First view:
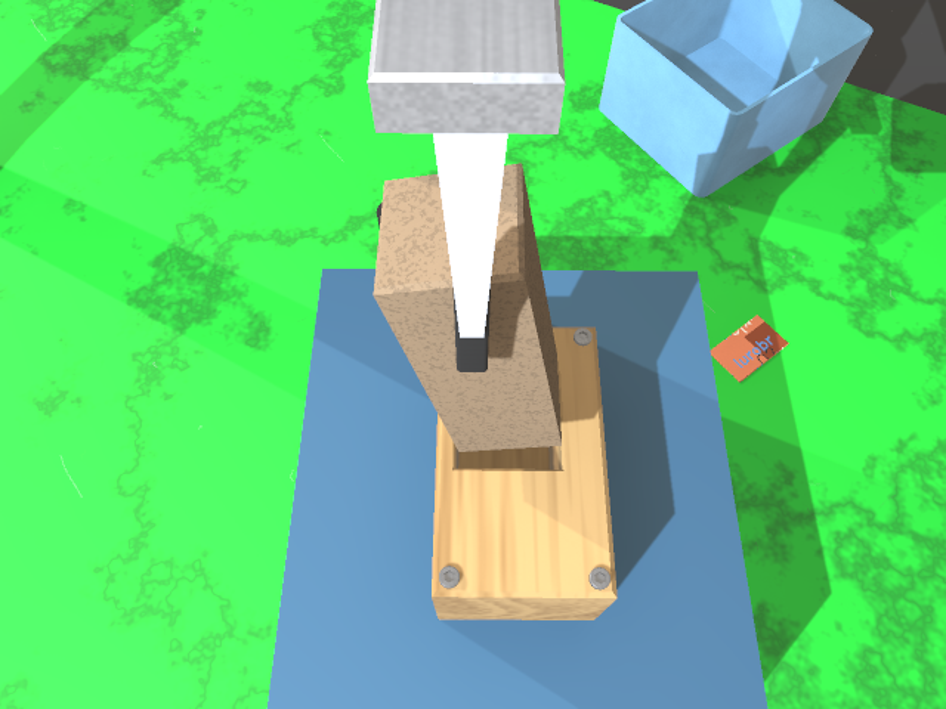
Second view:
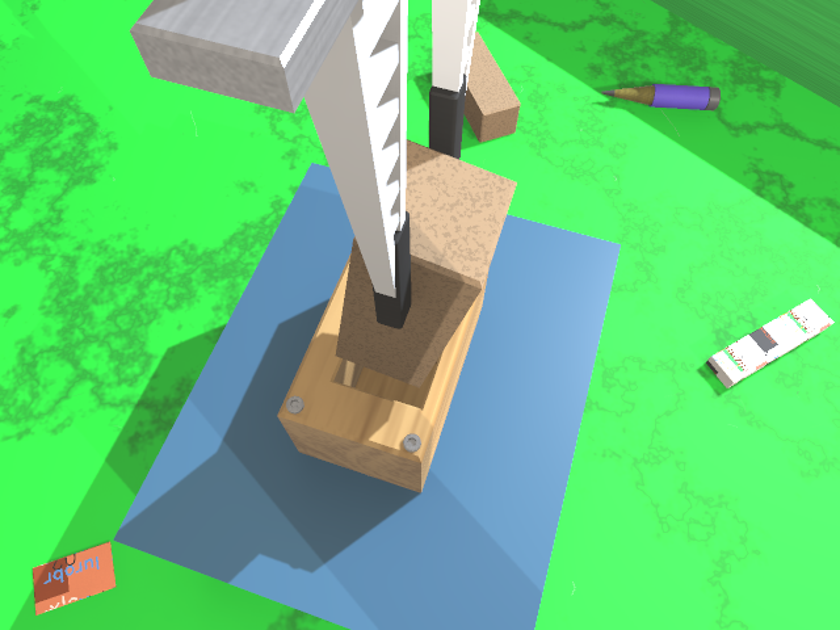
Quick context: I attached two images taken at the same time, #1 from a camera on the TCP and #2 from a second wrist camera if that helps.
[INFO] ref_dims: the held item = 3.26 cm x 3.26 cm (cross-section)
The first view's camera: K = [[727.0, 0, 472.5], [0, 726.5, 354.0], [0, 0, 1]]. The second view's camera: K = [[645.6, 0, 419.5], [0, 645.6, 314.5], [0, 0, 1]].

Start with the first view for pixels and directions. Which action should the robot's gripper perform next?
Swing the held item's tail end 11.1 degrees right, pivoting on its leading end. Shift the held item 1.2 mm to the far side. Then guide it straight in.
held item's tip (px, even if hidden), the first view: (509, 403)
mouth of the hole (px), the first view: (508, 418)
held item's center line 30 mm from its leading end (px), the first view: (494, 359)
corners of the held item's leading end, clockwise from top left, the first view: (465, 366), (554, 359), (558, 443), (463, 449)
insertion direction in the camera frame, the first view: [0.00, 0.46, 0.89]
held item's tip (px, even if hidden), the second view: (392, 333)
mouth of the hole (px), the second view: (392, 353)
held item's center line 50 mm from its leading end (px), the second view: (413, 277)
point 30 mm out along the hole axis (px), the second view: (388, 318)
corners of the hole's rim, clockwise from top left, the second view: (365, 303), (448, 327), (420, 407), (333, 380)
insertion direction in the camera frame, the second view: [0.00, 0.46, 0.89]
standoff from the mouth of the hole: 15.4 mm
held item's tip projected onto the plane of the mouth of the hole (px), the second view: (393, 351)
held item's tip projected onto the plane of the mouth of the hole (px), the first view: (507, 421)

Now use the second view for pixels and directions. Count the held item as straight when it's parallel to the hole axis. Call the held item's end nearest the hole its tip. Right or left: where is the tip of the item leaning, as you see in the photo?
left
